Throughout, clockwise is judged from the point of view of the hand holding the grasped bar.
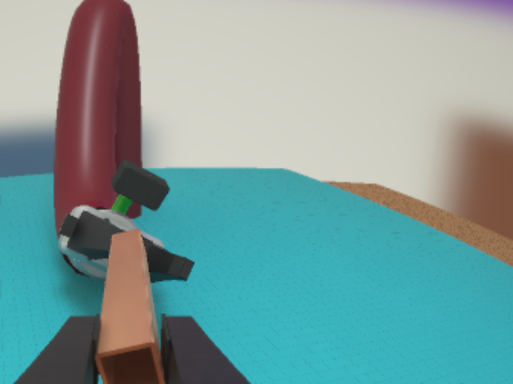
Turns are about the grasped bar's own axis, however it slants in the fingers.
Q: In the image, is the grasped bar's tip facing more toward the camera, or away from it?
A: Away
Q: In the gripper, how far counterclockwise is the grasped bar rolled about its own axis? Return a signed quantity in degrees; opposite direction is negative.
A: 14
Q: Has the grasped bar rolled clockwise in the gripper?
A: No
